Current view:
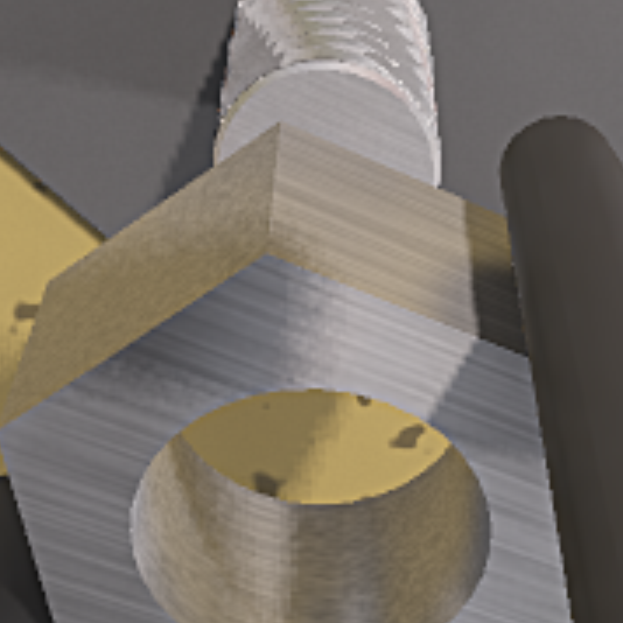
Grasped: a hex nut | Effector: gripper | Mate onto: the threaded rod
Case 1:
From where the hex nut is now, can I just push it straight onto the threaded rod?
Yes. It's lined up and straight, so slide it straight on.
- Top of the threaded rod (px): [326, 173]
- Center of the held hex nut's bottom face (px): [318, 381]
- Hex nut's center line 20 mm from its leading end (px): [312, 536]
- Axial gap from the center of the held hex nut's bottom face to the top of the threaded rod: 39 mm
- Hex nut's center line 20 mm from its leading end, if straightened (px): [312, 537]
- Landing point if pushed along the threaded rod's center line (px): [326, 173]
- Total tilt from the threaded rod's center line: 0°
